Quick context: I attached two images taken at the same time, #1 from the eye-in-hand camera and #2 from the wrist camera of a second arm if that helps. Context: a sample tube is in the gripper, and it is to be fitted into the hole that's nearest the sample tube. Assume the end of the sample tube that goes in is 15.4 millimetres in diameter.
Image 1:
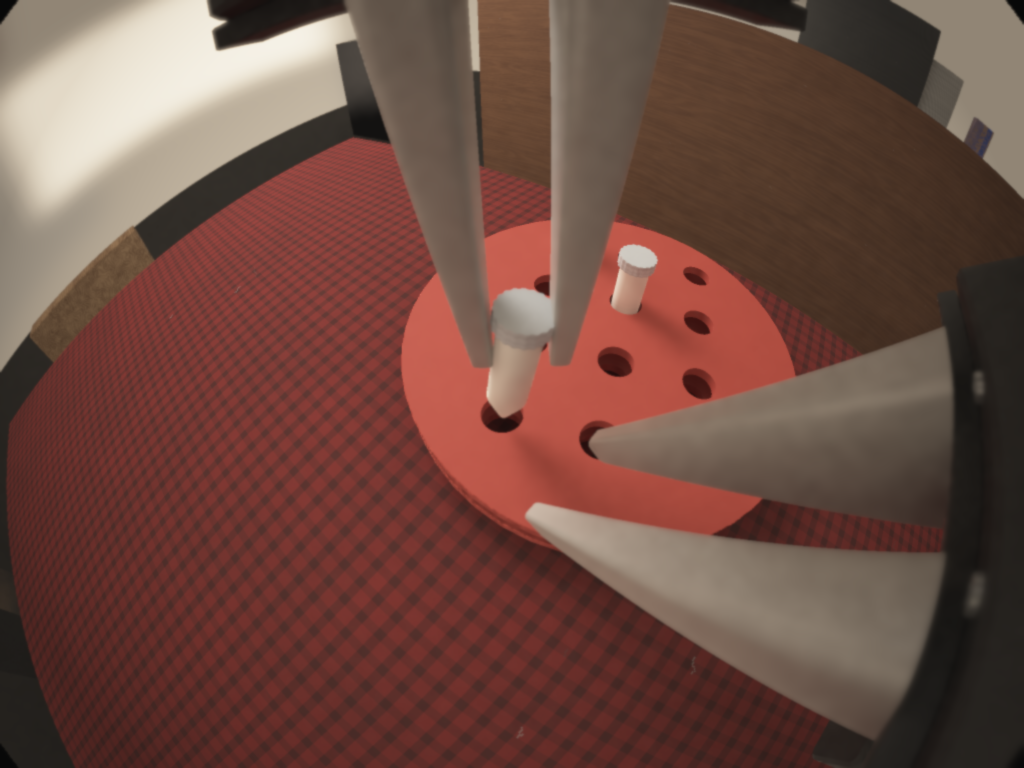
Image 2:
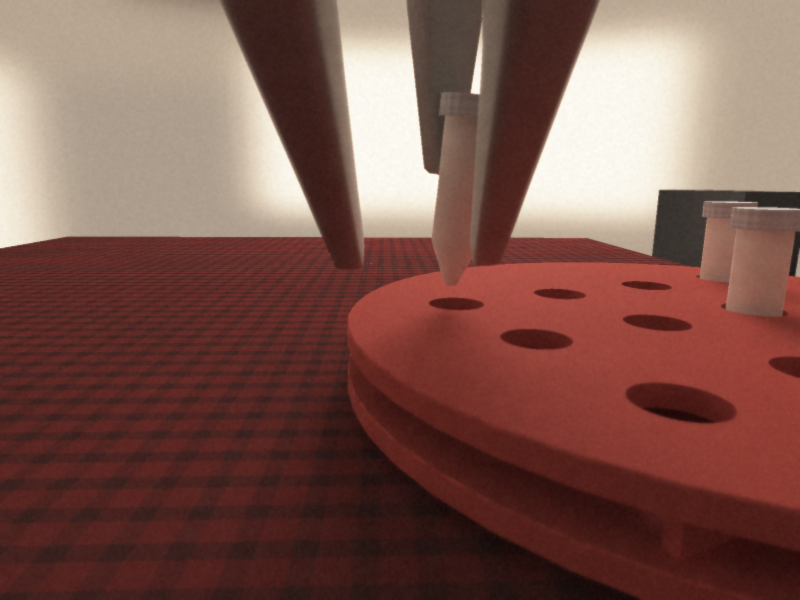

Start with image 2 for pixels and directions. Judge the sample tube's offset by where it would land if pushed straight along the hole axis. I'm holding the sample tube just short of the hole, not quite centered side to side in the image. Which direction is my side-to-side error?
Leftward.
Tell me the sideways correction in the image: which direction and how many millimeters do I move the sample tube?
Right, 2.2 mm
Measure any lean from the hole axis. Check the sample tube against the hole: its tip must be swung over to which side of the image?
Right
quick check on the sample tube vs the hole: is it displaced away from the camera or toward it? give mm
toward the camera, 3.3 mm
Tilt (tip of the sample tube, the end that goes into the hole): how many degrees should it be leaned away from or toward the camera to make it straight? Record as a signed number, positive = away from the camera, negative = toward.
-4.8°
